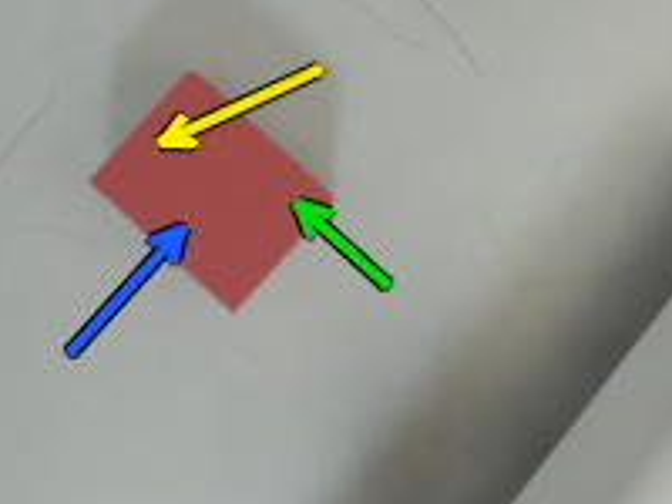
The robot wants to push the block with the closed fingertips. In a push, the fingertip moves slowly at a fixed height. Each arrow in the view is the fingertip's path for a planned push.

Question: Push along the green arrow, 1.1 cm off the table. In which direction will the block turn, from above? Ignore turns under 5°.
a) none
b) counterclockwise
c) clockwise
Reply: b
